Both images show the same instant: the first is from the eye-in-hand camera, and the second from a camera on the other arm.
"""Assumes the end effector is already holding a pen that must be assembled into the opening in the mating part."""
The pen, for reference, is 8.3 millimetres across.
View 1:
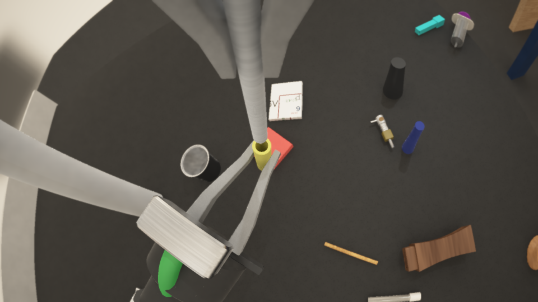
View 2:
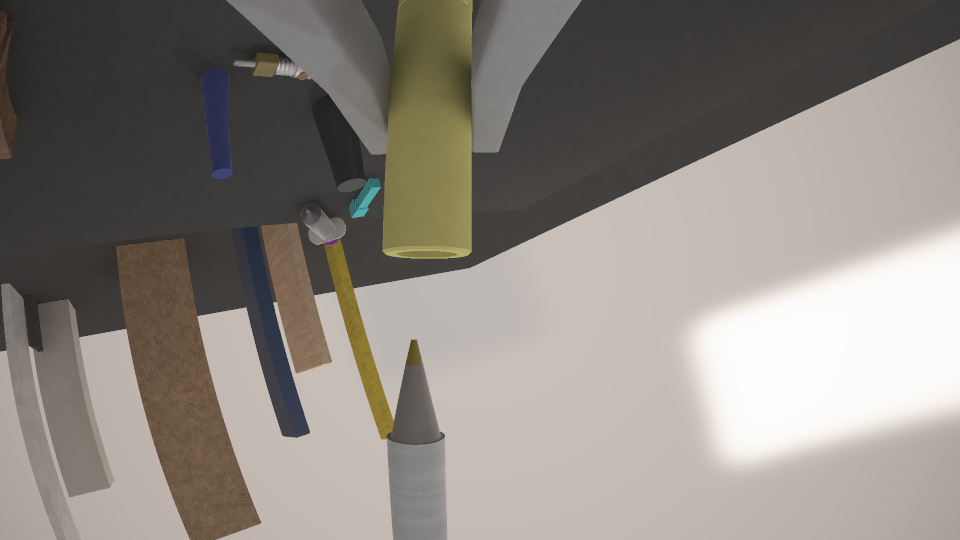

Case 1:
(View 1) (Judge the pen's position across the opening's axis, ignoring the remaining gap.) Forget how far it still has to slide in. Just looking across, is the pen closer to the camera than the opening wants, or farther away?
closer
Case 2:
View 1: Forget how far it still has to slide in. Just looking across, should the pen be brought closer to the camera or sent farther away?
farther away
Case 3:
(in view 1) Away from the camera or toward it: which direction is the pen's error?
Toward the camera.
